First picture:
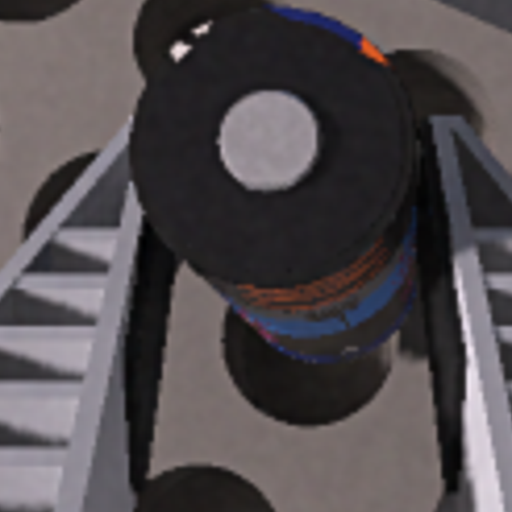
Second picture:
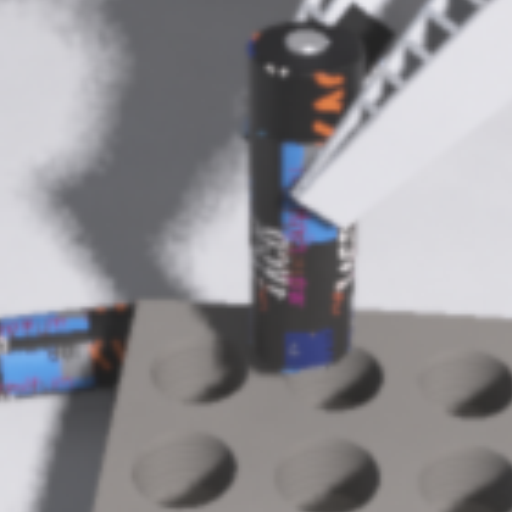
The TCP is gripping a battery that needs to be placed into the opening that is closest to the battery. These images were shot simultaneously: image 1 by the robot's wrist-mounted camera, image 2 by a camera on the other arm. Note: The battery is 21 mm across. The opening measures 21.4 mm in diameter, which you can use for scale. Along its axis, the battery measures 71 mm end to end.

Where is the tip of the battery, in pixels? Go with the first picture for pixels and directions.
(327, 272)
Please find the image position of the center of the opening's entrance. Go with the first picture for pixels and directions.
(308, 336)
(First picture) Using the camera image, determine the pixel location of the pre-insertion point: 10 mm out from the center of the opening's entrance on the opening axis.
(299, 326)
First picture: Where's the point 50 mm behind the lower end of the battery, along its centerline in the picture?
(293, 193)
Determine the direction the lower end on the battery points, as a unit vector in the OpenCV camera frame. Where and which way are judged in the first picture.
[0.07, 0.30, 0.95]
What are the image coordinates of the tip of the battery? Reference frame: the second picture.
(301, 341)
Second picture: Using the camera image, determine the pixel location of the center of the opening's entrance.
(333, 375)
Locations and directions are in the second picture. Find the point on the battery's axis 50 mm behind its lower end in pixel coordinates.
(304, 139)
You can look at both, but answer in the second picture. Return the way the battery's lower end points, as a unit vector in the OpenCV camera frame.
[-0.02, 0.63, 0.78]
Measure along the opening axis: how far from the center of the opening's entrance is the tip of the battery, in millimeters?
9.7 mm
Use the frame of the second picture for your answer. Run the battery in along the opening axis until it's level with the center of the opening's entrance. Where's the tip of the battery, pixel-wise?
(301, 374)
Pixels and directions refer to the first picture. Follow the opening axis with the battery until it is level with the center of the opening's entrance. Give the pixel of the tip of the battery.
(334, 284)
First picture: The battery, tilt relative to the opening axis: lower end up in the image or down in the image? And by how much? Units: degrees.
up, 1°
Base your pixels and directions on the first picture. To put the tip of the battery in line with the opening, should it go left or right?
left
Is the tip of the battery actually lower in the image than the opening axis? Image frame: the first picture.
no
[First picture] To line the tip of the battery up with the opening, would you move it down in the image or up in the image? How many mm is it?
down, 6.3 mm
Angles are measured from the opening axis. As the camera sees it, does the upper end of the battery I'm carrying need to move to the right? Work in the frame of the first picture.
No
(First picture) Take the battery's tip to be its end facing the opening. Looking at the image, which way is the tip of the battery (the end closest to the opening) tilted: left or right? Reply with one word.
left
